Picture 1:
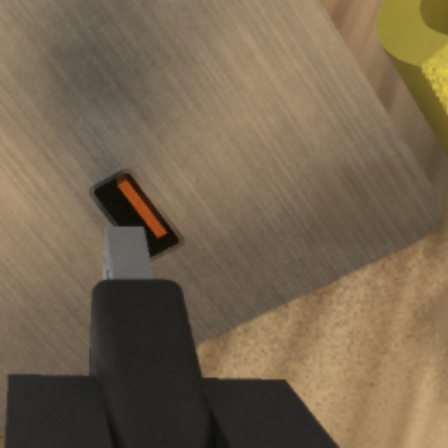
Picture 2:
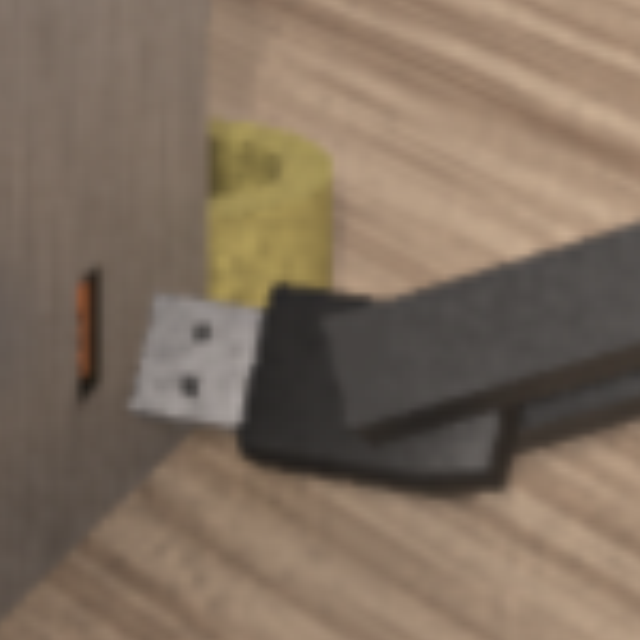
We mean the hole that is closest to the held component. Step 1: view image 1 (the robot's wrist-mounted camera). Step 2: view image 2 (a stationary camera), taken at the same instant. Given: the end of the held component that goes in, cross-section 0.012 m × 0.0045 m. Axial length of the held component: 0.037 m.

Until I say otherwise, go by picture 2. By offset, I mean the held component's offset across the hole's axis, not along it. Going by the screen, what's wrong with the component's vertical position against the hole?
It's low

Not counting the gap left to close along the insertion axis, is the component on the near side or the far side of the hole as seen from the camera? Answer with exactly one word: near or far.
near

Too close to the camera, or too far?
Too close.

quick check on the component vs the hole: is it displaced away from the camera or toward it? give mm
toward the camera, 2.7 mm

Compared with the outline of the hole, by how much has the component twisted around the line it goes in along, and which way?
Clockwise, 34°.

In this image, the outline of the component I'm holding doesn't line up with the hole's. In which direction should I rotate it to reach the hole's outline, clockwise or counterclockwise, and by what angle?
Counterclockwise, 34°.
